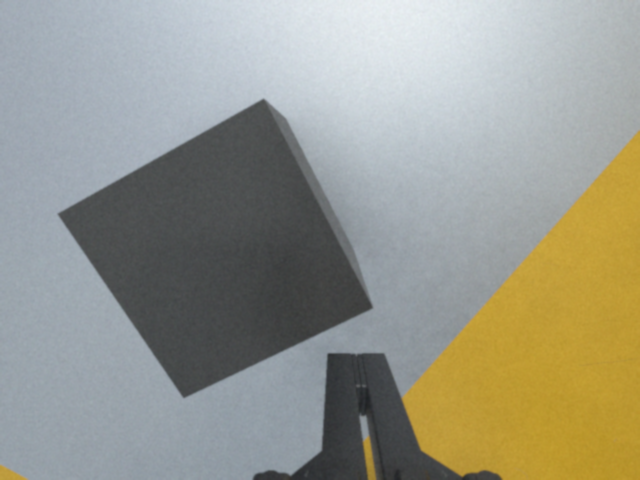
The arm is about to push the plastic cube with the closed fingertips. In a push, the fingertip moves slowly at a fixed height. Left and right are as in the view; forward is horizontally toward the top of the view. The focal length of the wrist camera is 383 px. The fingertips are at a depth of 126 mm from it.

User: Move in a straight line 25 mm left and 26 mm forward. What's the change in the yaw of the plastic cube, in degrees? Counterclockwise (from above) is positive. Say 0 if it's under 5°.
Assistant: 0

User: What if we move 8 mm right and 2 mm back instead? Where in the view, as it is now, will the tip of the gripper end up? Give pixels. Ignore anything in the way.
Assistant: (380, 372)

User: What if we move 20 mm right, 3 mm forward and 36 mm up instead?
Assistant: (455, 443)

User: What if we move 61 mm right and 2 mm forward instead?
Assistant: (541, 362)

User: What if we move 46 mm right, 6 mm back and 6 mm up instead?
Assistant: (503, 393)
